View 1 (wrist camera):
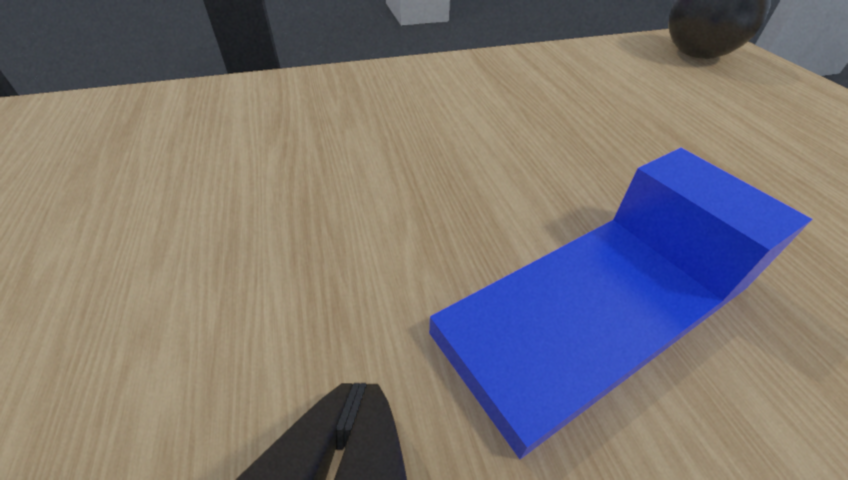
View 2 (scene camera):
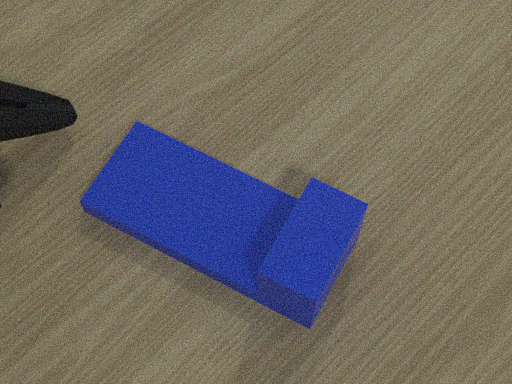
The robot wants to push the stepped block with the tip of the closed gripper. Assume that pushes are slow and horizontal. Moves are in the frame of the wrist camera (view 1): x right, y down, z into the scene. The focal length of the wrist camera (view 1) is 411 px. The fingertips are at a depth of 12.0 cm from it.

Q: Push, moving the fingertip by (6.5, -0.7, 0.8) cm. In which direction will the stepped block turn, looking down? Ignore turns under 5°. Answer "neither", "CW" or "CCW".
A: CCW

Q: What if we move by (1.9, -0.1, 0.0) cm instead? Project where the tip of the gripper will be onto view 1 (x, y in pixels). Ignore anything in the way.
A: (426, 388)

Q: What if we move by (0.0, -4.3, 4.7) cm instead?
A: (378, 243)

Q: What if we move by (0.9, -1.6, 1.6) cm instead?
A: (394, 326)

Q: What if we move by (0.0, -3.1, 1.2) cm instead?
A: (365, 281)
